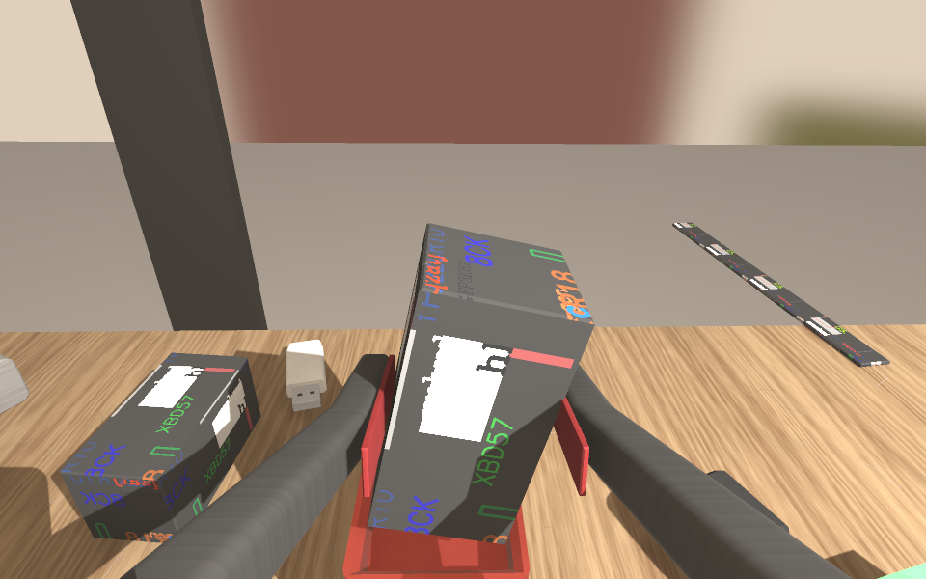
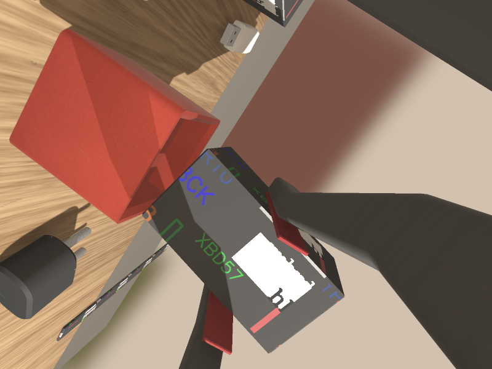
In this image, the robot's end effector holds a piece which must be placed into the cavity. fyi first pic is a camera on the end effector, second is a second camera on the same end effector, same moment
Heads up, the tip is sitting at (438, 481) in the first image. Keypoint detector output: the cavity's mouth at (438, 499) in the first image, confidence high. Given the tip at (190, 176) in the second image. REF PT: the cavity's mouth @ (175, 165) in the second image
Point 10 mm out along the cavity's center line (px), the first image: (438, 473)
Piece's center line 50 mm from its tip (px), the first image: (485, 320)
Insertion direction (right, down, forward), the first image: [-0.01, 0.87, 0.49]
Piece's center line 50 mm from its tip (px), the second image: (281, 275)
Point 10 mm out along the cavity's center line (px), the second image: (196, 181)
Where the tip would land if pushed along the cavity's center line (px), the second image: (175, 165)
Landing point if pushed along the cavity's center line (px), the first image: (438, 499)

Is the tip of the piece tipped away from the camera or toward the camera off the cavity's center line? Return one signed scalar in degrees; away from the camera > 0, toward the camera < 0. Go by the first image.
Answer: -1

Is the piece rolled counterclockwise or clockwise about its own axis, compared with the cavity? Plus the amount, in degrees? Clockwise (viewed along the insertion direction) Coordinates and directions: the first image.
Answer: 0 degrees

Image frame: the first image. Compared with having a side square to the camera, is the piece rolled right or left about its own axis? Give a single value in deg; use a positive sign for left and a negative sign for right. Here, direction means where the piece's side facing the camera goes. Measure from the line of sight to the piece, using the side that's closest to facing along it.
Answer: -12

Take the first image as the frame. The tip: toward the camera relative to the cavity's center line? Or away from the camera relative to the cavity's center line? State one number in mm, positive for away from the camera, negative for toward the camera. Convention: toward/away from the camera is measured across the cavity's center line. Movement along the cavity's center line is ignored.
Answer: 0

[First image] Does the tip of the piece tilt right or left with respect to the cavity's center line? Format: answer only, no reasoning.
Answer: Left

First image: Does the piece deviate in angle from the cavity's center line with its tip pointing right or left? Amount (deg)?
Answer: Left, 12 degrees
